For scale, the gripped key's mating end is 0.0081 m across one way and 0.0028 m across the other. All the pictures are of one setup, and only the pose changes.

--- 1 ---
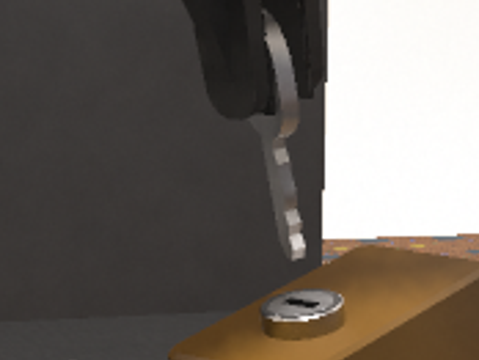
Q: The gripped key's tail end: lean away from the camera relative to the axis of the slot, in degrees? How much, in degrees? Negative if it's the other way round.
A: 0.4
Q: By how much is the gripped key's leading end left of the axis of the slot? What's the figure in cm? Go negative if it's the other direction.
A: 0.00

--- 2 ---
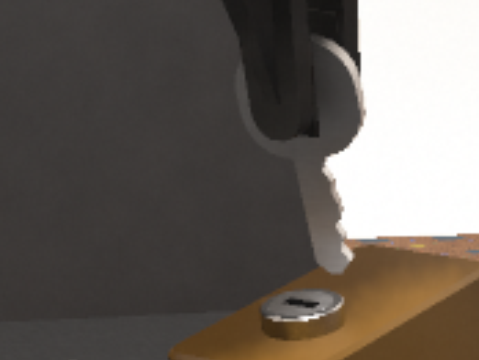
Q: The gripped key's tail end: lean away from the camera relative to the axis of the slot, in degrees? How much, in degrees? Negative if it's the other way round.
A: -5.2
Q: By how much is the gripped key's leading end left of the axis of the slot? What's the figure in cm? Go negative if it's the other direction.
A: -0.89

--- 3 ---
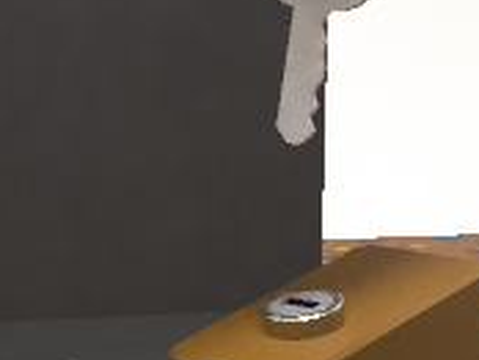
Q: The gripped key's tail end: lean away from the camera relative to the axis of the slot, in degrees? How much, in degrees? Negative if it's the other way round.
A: 14.2
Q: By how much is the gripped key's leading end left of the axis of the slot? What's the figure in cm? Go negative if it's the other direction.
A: -0.29

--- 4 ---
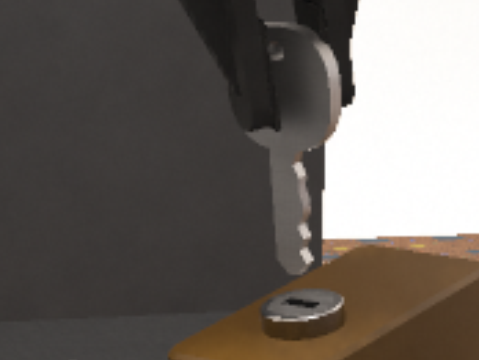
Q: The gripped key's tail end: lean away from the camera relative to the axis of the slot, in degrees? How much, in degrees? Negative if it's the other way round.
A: 1.0
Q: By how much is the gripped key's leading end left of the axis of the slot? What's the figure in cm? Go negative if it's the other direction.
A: 0.01

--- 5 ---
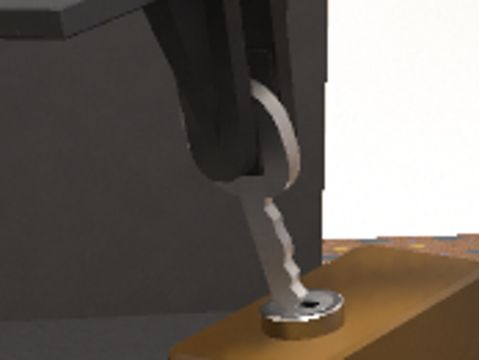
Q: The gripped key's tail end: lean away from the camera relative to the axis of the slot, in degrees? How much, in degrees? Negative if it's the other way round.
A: -7.2
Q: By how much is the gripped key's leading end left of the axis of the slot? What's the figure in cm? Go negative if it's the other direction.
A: 0.16
